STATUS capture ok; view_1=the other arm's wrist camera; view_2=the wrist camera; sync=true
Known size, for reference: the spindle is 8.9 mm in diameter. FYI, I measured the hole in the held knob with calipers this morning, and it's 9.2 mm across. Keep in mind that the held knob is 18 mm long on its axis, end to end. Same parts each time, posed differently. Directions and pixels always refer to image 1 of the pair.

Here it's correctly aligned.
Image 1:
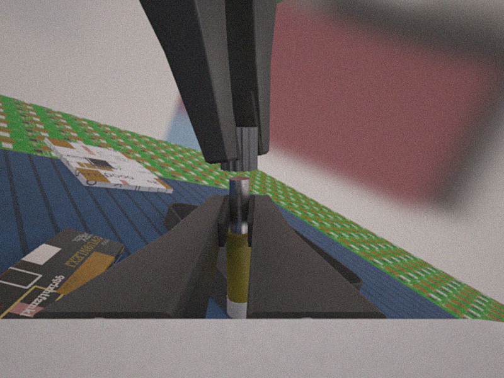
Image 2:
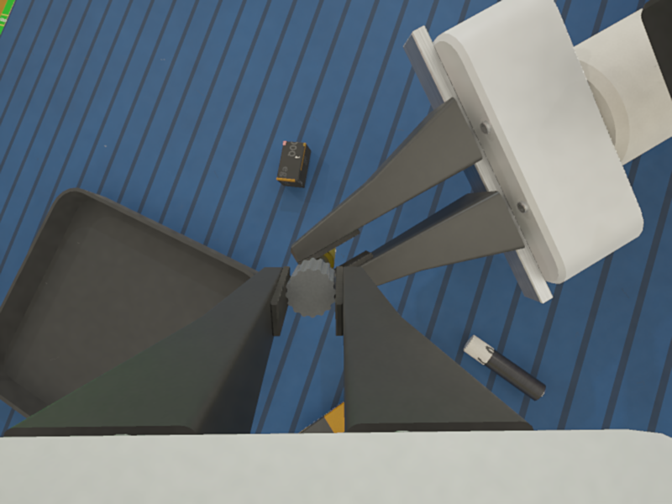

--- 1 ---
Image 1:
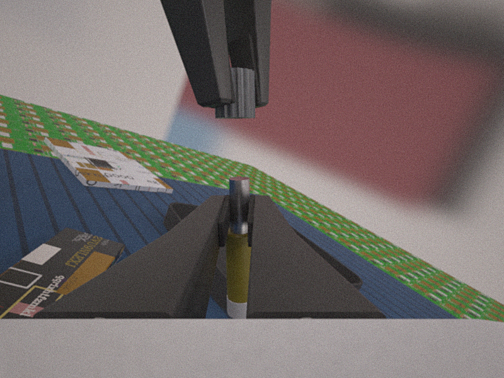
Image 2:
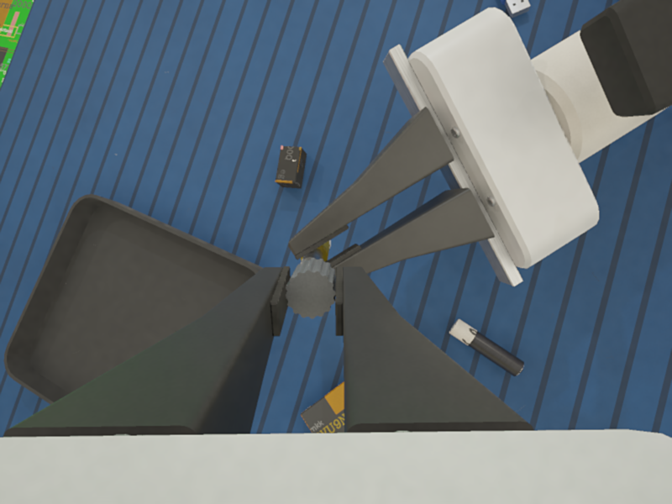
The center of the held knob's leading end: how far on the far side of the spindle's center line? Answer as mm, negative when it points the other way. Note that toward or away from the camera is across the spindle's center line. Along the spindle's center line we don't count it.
-3.9
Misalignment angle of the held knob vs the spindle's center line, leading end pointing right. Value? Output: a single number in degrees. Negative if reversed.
+1
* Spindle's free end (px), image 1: [239, 178]
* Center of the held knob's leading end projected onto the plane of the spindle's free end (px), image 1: [236, 180]

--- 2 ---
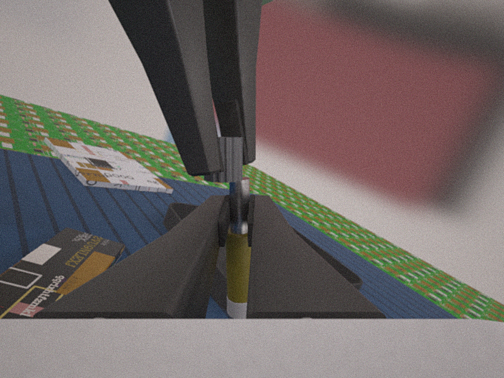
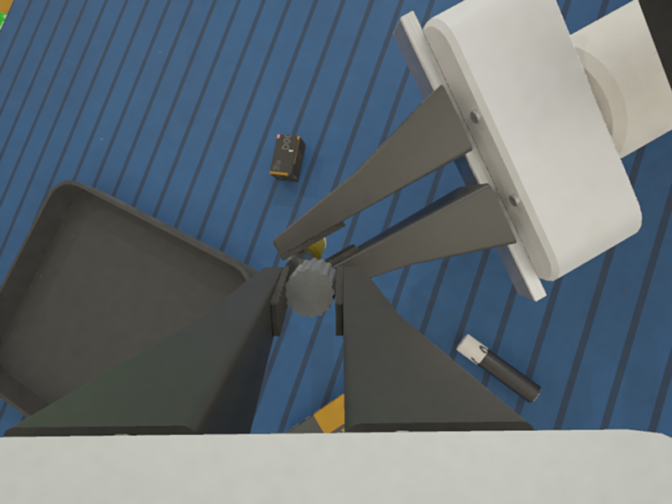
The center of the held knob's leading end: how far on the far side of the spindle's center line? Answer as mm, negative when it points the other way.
-3.7
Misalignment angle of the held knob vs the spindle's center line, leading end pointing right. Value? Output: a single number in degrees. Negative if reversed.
-1
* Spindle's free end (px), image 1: [239, 178]
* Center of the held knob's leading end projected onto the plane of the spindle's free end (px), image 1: [223, 180]

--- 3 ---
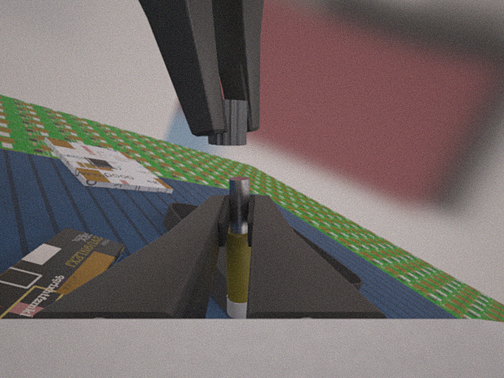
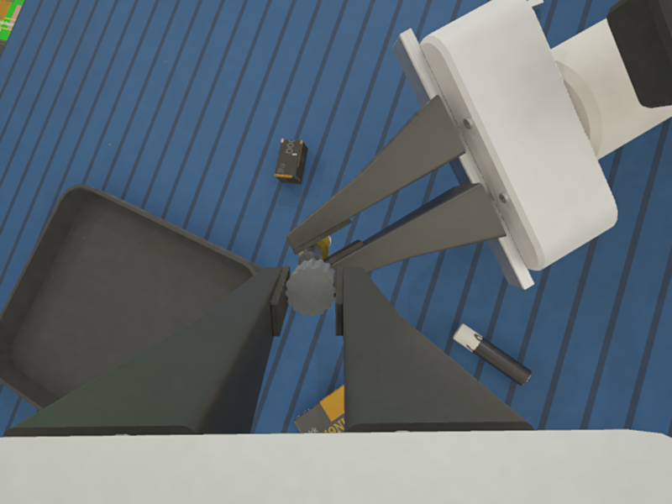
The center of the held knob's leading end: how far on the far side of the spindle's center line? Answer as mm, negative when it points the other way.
-0.5
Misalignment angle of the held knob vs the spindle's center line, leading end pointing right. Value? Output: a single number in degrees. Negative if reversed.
-2
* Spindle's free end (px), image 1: [239, 178]
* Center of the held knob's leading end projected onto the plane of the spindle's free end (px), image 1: [228, 178]

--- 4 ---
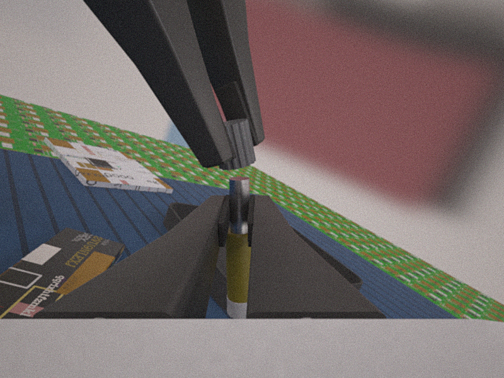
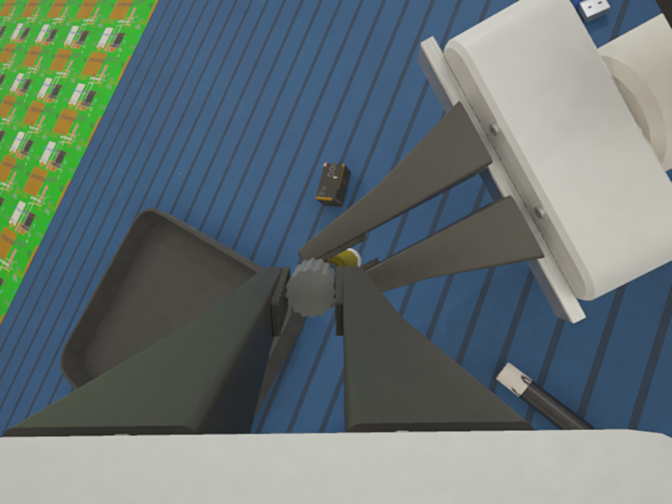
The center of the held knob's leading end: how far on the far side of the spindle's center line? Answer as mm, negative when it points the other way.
-1.2
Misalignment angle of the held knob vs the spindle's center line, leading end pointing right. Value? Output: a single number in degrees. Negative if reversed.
+11
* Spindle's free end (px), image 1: [239, 178]
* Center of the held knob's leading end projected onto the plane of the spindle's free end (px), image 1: [237, 178]
